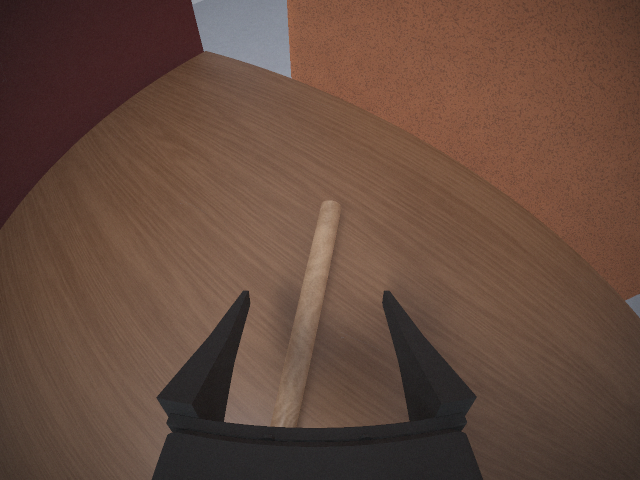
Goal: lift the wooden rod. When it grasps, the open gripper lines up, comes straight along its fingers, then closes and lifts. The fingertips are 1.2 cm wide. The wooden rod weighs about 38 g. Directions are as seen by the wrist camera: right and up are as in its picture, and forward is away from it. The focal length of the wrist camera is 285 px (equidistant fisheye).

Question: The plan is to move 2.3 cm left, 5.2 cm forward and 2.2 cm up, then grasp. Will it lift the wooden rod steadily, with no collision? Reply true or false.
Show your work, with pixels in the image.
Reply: Open fingertips: (237, 258) and (342, 259)
Their height above the table: 1.5 cm
Way in: clear.
The fingers overlap it by 1.3 cm from their tips.
Width at the pads: 1.8 cm
Once gripped, the pads press on it about 15° from head-on.
Weight: about 38 g
Center of mass: (306, 321)
The pads can hold that.
Answer: true
